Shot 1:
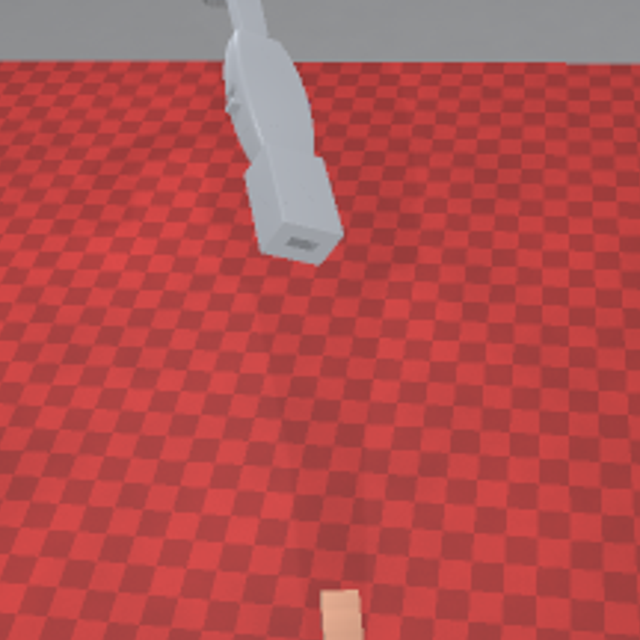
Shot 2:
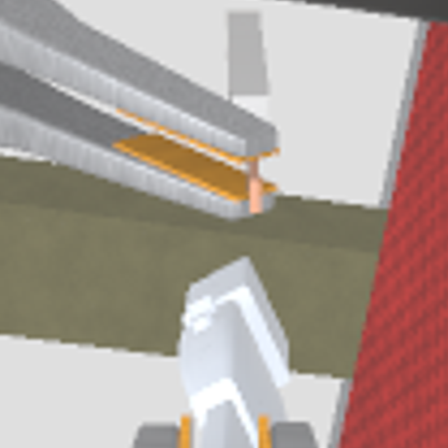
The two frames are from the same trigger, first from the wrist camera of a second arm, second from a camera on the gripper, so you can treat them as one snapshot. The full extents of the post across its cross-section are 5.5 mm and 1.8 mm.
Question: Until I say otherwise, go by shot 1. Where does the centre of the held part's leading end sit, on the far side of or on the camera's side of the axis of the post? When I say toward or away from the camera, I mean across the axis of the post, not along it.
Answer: camera's side
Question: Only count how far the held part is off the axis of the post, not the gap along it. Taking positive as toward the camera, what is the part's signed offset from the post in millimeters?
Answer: +4 mm
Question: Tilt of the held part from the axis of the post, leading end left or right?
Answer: right
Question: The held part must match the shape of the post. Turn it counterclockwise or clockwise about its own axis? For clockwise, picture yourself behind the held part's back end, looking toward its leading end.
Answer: clockwise
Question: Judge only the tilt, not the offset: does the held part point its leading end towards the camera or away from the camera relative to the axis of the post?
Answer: away
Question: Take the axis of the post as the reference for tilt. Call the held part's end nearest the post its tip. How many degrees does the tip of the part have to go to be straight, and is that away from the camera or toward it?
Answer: 2°, toward the camera
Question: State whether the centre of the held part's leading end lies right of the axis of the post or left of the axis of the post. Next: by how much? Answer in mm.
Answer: left, 1 mm
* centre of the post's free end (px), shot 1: [339, 593]
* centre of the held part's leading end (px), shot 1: [302, 244]
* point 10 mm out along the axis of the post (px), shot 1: [333, 529]
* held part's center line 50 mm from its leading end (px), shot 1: [259, 65]
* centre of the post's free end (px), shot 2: [254, 196]
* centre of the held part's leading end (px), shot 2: [238, 315]
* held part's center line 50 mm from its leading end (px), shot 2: [232, 415]
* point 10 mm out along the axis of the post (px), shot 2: [256, 213]
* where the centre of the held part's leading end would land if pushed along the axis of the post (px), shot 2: [234, 186]
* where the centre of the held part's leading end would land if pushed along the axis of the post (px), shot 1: [328, 582]
